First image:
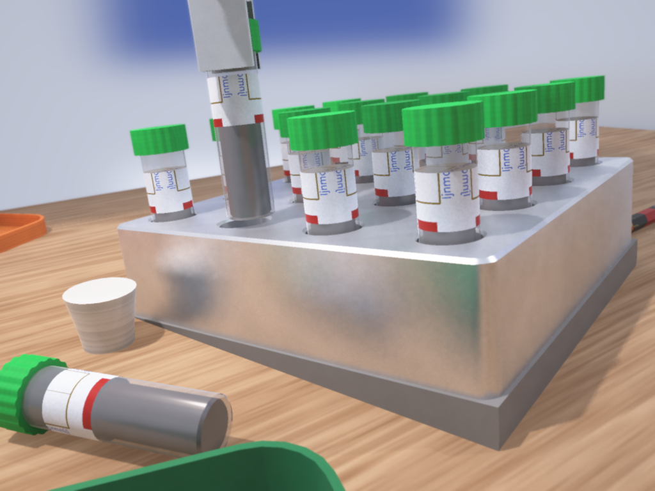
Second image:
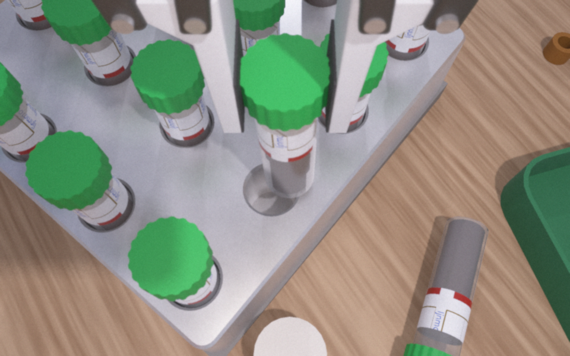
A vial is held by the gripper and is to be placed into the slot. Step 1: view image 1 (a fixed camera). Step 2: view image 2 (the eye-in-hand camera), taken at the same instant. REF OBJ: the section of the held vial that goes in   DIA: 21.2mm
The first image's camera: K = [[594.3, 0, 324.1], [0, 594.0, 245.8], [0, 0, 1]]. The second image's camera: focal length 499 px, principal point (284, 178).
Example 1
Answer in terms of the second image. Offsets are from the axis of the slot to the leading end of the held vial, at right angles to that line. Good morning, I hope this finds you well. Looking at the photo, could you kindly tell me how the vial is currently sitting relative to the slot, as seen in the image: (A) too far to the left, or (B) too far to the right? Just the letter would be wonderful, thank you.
B
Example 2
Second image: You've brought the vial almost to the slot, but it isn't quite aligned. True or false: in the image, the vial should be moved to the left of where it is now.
True
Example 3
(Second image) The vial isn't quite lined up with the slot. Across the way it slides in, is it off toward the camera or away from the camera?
away
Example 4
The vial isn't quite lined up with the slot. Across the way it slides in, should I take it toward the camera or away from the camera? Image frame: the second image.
toward
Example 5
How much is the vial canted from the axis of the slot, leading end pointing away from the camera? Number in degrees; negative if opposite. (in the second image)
0
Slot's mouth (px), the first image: (244, 221)
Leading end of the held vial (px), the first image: (251, 215)
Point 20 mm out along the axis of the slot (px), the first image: (237, 177)
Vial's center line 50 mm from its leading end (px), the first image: (236, 99)
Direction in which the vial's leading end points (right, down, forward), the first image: [0.10, 0.97, 0.23]
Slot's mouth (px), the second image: (271, 188)
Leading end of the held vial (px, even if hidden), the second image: (289, 176)
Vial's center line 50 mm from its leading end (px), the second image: (286, 121)
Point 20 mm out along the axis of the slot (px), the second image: (270, 171)
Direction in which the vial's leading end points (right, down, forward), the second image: [0.03, 0.37, 0.93]
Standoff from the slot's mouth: 3.6 mm
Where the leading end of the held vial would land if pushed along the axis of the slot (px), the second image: (289, 179)
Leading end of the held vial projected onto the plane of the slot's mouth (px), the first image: (252, 223)
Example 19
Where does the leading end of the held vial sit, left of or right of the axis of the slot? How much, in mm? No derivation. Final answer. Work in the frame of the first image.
Right, 3.6 mm
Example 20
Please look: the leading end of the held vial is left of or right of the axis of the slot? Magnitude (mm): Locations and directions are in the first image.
Right, 3.6 mm
